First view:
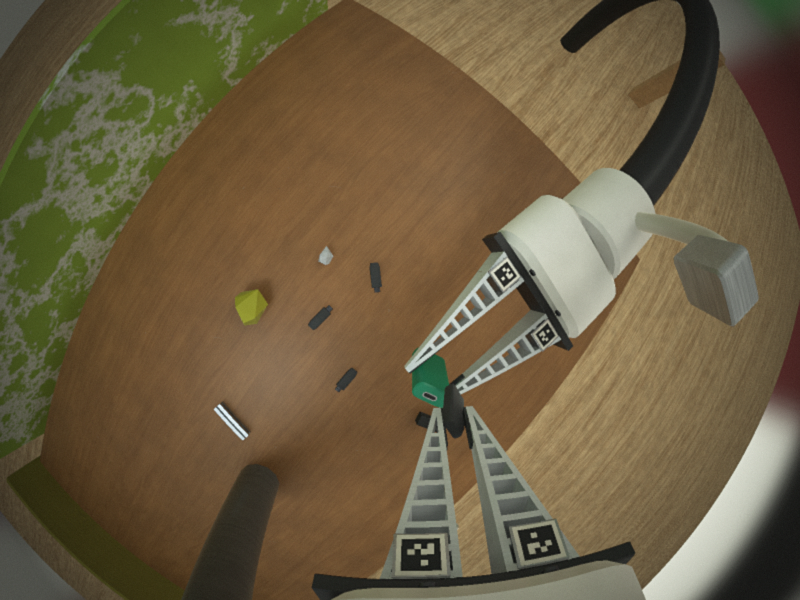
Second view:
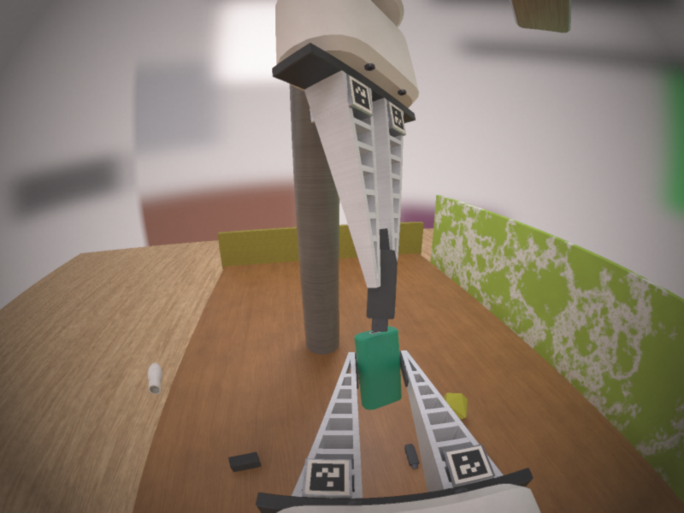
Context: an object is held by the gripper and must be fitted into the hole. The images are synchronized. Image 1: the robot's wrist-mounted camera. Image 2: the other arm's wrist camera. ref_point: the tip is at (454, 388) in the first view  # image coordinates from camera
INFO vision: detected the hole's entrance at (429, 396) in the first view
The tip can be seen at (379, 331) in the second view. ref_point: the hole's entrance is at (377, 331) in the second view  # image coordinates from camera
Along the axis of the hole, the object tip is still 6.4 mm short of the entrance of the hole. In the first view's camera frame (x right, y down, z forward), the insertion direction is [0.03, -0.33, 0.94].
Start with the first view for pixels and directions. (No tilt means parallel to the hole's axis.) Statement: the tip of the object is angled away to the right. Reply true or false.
true
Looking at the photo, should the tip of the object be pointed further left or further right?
It should be pointed further left.
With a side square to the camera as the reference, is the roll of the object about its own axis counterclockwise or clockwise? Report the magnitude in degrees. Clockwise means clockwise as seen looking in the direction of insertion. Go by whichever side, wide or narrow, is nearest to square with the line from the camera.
31° counterclockwise
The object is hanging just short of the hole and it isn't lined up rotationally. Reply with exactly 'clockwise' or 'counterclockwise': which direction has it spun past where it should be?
clockwise
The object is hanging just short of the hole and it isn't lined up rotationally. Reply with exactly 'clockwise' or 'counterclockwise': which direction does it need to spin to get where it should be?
counterclockwise
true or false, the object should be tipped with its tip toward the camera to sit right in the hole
true
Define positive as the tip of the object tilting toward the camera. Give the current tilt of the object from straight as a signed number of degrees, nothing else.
-6
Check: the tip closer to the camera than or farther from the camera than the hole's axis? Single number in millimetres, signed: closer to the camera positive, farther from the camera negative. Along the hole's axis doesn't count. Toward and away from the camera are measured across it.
8
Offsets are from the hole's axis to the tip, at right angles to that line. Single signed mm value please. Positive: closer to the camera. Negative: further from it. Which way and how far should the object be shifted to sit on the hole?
-8
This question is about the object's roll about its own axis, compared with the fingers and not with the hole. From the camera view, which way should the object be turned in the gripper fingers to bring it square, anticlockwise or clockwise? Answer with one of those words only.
clockwise
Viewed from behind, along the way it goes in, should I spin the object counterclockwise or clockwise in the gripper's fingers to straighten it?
clockwise
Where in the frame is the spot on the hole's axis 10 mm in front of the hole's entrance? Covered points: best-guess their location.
(430, 406)
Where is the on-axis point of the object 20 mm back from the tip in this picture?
(454, 406)
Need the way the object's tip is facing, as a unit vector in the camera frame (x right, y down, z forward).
[0.16, -0.25, 0.95]
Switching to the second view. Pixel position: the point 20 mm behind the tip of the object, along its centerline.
(381, 292)
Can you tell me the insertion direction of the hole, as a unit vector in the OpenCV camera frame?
[0.11, 0.99, 0.07]
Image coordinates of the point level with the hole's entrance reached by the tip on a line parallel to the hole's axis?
(380, 342)
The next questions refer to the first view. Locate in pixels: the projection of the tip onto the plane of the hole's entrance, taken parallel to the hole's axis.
(453, 382)
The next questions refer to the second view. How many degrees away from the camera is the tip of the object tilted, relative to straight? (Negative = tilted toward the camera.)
-4°
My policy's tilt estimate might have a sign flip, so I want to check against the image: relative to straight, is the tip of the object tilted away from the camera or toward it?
The tip is tilted toward the camera.
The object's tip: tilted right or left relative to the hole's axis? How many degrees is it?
8° left
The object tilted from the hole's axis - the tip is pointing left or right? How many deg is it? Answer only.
8° left
